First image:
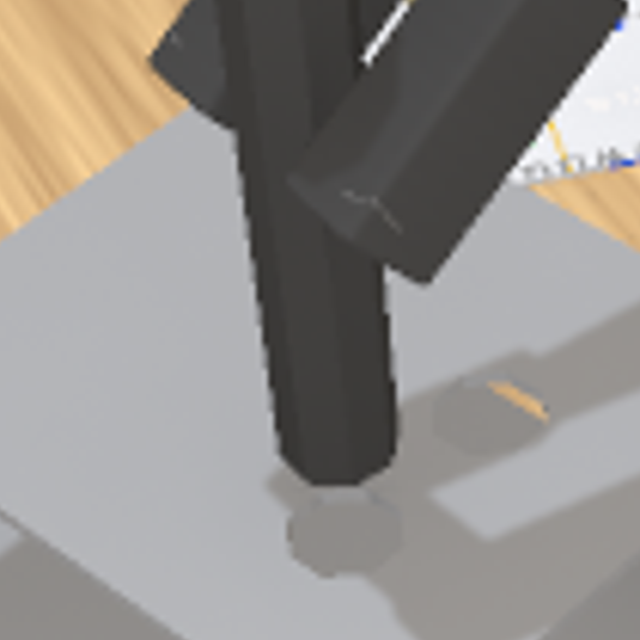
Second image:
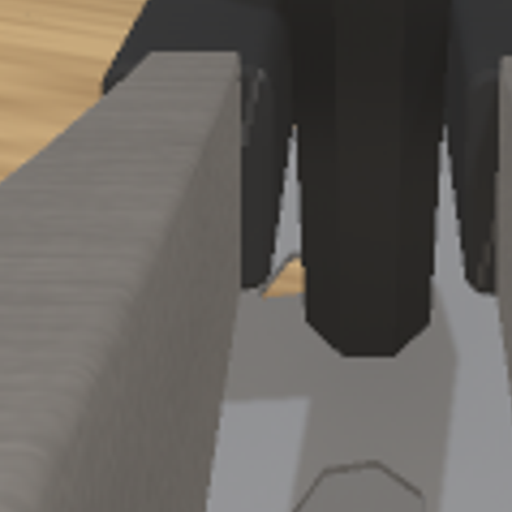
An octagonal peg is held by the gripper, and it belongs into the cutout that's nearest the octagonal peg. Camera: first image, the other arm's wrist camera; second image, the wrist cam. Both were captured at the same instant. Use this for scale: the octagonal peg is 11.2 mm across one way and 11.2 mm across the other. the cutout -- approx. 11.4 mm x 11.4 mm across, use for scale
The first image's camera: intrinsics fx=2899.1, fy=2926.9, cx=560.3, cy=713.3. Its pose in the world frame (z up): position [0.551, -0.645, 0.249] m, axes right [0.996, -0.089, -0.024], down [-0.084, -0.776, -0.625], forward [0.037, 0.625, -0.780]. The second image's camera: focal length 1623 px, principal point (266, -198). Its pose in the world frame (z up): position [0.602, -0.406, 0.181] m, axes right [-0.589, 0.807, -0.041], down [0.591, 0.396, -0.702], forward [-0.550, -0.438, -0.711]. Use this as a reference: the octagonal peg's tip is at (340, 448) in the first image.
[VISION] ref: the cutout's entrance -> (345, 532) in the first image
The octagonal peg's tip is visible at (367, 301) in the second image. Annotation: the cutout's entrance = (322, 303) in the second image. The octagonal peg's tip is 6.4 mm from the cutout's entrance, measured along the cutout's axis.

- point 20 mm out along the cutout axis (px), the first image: (328, 387)
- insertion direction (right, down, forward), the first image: [0.02, 0.63, 0.78]
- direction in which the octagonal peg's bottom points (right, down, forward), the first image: [0.02, 0.63, 0.78]
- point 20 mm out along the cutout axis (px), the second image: (319, 191)
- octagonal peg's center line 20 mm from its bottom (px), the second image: (368, 183)
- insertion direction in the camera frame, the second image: [0.04, 0.70, 0.71]
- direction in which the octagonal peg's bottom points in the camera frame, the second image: [0.04, 0.70, 0.71]
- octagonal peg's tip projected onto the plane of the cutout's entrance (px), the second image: (367, 334)
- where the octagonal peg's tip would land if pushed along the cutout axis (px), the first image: (345, 493)
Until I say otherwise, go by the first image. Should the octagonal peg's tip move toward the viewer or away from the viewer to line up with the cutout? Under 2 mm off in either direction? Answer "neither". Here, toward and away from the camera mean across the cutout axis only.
toward
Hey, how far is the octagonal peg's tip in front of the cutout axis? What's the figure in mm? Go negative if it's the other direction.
-5.2
